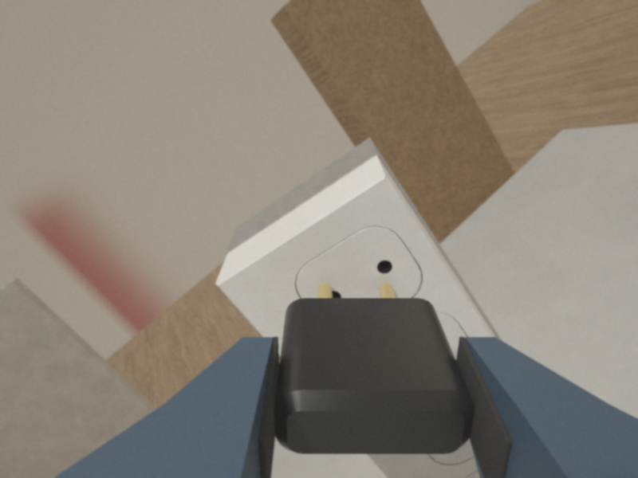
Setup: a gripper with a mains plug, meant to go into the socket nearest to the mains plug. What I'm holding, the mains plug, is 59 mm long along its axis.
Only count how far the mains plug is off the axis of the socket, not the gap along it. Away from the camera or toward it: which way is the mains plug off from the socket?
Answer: away
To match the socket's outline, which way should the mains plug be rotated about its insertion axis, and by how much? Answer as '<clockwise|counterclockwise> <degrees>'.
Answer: counterclockwise 35
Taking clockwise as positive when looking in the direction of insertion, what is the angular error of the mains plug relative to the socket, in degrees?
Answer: 35°
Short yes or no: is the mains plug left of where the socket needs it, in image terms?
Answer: Yes
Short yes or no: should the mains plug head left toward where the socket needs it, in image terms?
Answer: No
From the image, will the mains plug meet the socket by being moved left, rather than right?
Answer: No
